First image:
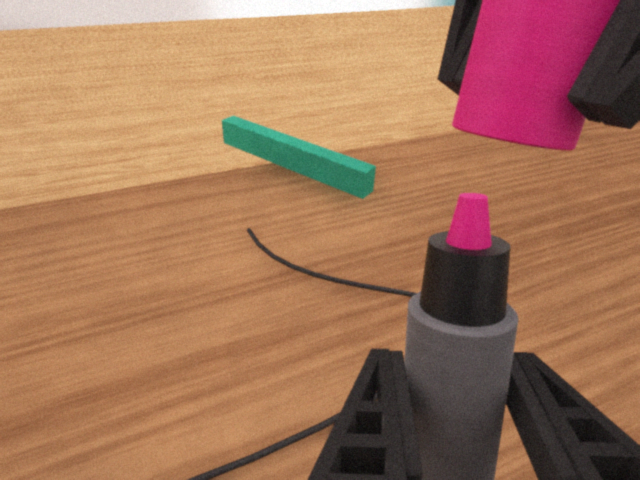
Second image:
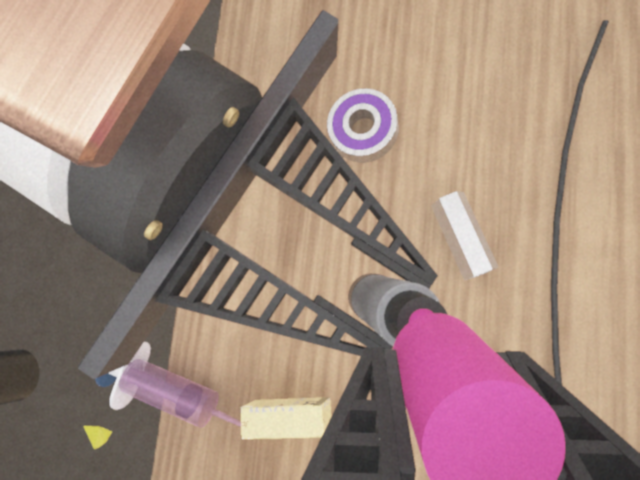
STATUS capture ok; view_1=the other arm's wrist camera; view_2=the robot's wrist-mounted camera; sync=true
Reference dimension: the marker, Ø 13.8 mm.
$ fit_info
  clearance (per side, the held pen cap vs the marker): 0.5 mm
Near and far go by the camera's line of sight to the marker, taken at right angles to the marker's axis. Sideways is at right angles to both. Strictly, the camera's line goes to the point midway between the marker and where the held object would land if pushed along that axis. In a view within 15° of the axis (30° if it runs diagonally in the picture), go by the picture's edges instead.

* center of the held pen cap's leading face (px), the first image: (510, 137)
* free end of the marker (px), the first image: (473, 195)
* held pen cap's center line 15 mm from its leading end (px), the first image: (543, 26)
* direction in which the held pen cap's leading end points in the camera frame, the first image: [-0.15, 0.92, 0.35]
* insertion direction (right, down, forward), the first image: [0.00, 0.95, 0.32]
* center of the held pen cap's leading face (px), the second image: (436, 356)
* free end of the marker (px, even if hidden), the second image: (433, 328)
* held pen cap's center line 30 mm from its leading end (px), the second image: (483, 433)
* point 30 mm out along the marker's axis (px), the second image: (496, 361)
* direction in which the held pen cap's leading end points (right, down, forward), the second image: [0.04, -0.08, 1.00]
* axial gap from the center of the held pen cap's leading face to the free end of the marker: 9 mm
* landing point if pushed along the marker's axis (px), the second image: (423, 347)
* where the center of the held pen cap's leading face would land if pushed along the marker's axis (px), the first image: (503, 195)

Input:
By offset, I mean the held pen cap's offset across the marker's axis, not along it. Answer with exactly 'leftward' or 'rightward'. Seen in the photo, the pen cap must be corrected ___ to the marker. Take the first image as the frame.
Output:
leftward

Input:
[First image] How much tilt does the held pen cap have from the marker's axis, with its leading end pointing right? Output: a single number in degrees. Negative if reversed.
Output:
-9.2
